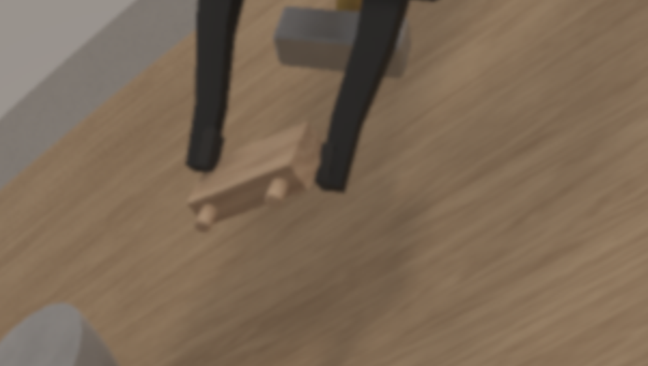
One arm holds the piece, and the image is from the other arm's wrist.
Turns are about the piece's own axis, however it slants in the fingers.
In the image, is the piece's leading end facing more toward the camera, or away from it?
toward
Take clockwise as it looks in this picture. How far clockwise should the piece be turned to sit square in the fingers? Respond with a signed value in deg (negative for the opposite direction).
30
